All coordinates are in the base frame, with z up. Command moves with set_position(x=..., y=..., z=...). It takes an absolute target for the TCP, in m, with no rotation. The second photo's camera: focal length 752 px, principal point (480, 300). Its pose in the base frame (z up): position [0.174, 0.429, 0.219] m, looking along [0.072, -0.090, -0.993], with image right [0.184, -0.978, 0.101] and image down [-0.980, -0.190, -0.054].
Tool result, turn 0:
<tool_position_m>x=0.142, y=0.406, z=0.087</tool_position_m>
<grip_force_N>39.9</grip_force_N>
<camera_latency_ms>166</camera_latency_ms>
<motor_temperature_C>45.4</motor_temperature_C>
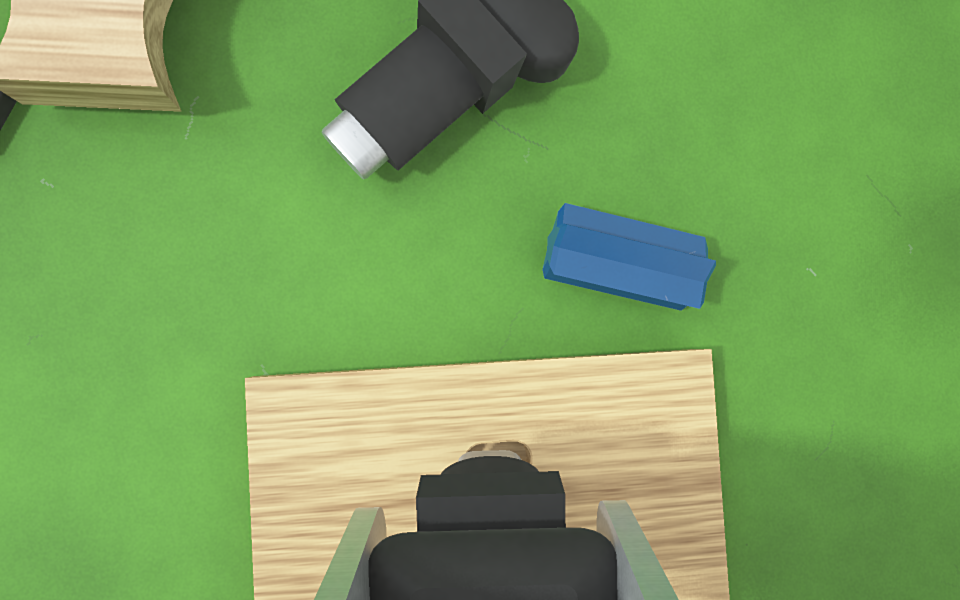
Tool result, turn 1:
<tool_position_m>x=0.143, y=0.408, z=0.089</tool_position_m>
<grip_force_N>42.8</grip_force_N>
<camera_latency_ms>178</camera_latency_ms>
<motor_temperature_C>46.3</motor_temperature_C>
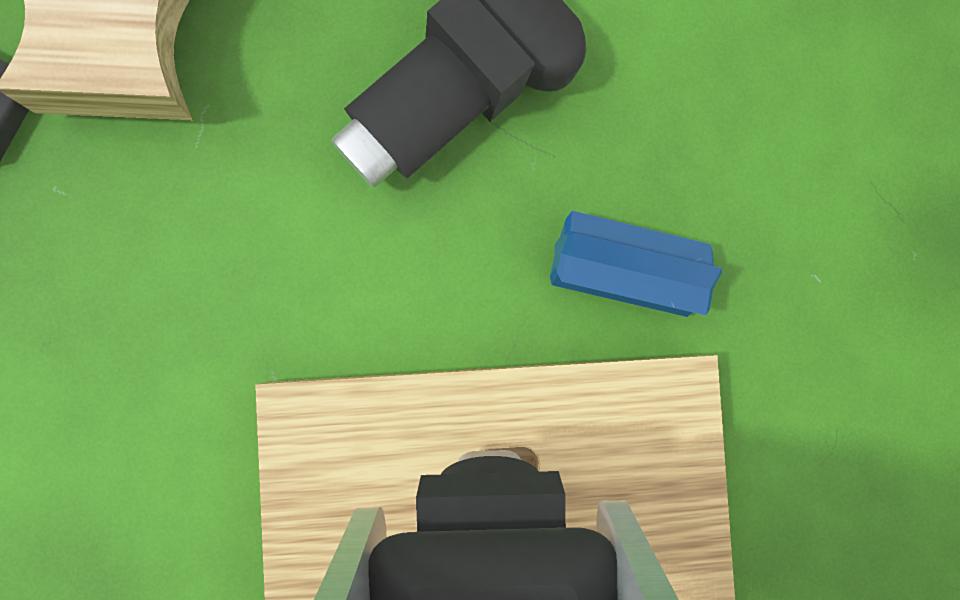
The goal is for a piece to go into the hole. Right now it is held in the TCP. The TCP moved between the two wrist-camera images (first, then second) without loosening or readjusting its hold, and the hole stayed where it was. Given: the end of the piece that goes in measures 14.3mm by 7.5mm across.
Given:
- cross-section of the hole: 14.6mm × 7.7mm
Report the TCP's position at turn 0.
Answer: x=0.142, y=0.406, z=0.087
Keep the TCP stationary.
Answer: set_position(x=0.143, y=0.408, z=0.089)
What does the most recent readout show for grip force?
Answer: 42.8 N
